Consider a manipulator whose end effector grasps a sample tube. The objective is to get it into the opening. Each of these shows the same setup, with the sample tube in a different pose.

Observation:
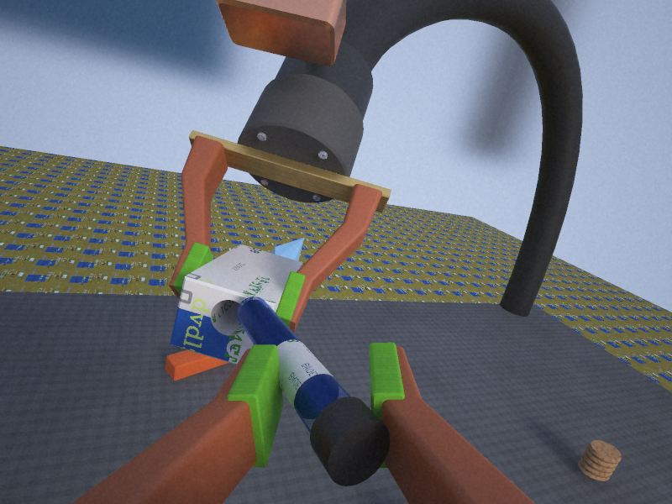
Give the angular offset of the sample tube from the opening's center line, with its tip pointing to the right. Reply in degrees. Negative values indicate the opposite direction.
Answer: -31

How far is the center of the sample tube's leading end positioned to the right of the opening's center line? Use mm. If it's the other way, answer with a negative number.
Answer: 11.1

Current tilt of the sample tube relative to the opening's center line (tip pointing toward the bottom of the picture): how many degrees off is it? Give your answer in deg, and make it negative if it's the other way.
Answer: -3

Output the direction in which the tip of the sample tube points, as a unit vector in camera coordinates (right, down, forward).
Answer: [-0.46, -0.22, 0.86]

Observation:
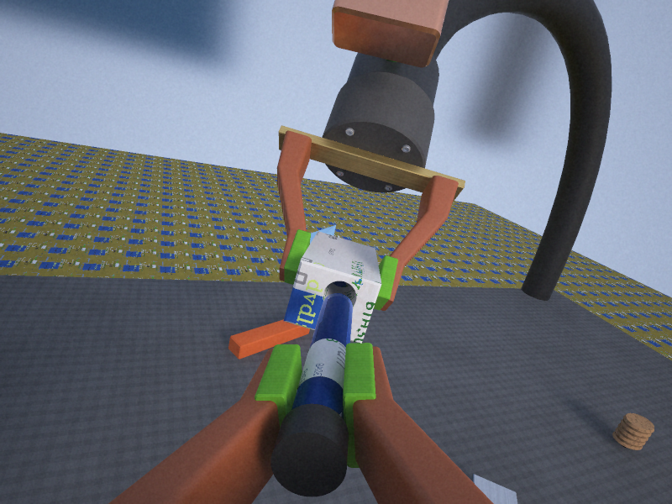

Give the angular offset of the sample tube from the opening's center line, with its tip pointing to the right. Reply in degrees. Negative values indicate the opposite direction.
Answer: 1

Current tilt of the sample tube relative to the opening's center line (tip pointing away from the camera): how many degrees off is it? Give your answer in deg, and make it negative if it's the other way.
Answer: -1

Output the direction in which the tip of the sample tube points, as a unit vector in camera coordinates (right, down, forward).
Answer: [0.07, -0.23, 0.97]

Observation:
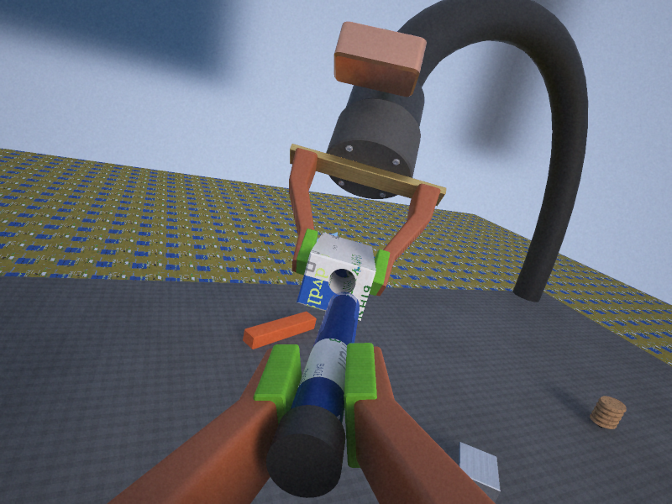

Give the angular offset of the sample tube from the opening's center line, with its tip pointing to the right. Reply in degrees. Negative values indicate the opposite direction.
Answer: 3

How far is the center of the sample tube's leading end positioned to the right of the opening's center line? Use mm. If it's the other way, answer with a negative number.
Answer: 2.8

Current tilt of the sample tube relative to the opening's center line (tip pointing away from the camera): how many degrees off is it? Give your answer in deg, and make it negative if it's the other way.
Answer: -3

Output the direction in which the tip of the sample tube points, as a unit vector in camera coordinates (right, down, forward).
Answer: [0.11, -0.24, 0.96]

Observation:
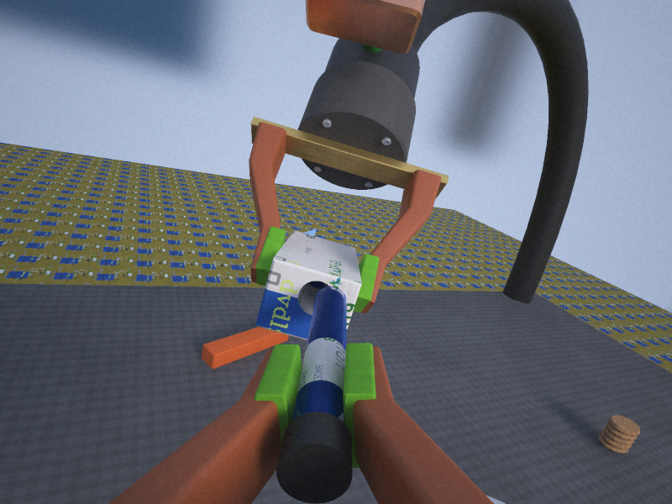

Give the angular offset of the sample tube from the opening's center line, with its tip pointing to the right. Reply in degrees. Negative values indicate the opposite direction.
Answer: 0

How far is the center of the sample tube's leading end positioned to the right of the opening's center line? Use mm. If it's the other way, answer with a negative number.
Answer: 6.3

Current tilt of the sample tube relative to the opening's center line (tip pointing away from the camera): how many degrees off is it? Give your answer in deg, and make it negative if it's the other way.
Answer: -5

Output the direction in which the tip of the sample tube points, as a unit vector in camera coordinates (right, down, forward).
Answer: [0.02, -0.29, 0.96]

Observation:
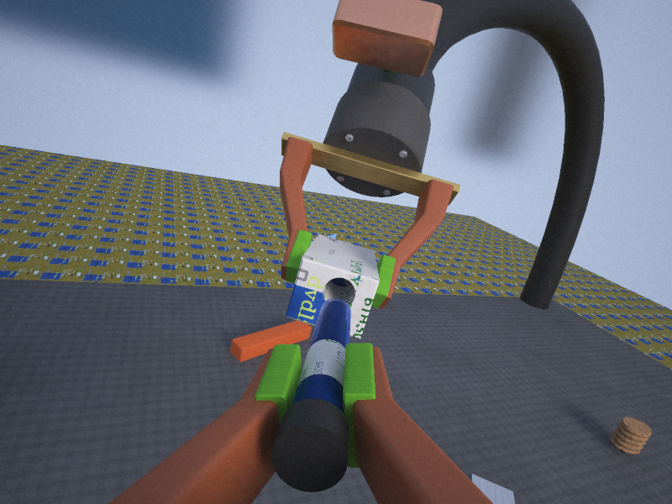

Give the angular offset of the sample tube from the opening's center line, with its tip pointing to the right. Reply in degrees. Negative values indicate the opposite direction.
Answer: 0

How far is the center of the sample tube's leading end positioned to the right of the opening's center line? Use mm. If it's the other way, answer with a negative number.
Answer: 0.0

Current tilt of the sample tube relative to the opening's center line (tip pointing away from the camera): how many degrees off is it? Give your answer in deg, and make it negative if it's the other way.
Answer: 0

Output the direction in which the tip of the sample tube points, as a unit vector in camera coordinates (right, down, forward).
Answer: [0.06, -0.19, 0.98]

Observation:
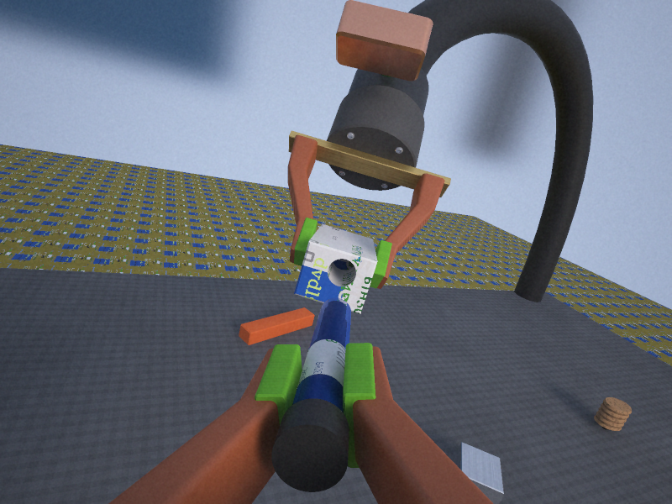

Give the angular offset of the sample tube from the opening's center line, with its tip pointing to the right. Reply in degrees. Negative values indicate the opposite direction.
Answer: 0

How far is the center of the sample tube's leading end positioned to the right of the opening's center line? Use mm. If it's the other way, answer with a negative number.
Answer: -0.1

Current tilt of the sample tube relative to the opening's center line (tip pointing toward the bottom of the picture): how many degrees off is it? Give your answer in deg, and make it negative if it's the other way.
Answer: 0

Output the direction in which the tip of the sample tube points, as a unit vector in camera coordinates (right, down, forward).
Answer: [0.06, -0.19, 0.98]

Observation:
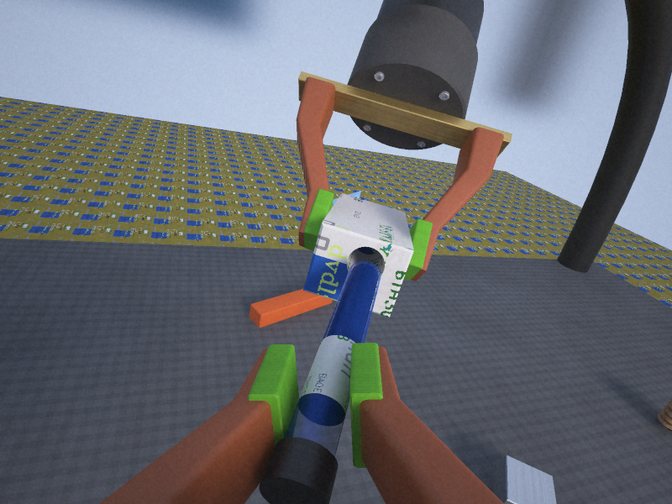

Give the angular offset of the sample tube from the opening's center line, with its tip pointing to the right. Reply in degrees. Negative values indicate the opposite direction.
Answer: 6

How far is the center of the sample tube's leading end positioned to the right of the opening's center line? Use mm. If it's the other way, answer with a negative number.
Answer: 0.4

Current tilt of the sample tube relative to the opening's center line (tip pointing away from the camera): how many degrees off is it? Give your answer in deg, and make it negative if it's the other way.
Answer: -15

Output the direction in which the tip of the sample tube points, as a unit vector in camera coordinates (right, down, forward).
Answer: [0.24, -0.51, 0.82]

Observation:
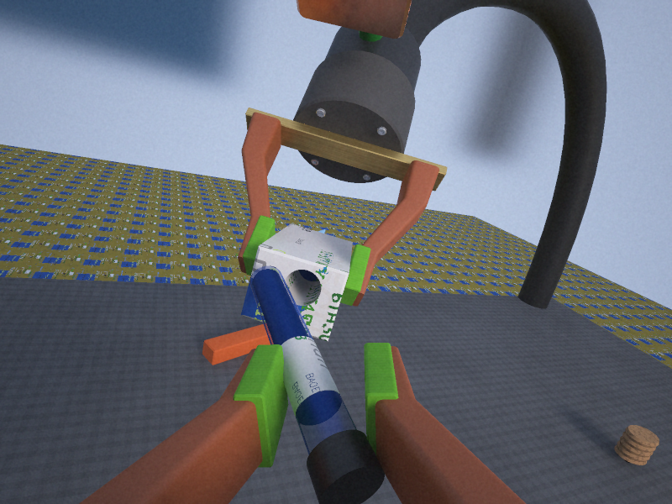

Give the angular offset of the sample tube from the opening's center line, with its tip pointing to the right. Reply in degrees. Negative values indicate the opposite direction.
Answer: -25

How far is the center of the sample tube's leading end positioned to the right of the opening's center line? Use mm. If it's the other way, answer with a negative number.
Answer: -13.8

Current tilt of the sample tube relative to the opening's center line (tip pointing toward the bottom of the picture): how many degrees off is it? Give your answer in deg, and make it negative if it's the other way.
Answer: -19

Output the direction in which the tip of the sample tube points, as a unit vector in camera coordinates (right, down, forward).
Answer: [-0.37, -0.48, 0.80]
